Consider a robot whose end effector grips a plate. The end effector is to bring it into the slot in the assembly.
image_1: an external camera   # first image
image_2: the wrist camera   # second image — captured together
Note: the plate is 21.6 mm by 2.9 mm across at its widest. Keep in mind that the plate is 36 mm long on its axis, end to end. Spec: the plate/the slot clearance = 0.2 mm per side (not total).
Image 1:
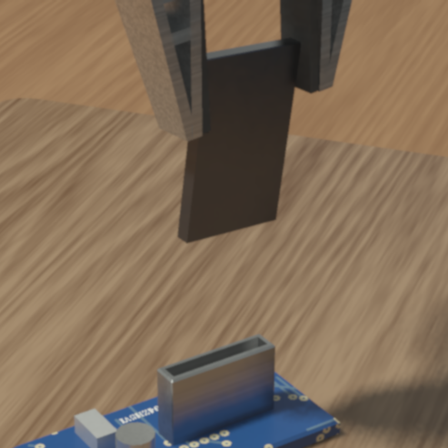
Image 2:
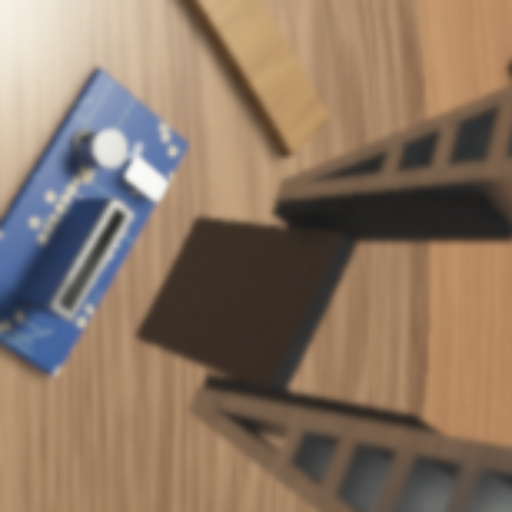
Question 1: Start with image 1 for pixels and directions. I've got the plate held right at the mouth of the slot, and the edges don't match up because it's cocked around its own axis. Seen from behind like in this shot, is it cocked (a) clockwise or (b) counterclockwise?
b

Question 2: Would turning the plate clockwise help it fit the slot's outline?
Yes.

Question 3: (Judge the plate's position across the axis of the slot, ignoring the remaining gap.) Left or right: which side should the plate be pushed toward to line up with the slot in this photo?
left

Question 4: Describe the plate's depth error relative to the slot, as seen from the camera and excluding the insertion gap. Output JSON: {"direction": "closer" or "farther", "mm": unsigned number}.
{"direction": "farther", "mm": 1.3}

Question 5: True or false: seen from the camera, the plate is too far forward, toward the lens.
False

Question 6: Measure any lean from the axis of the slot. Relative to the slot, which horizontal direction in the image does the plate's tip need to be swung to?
Right
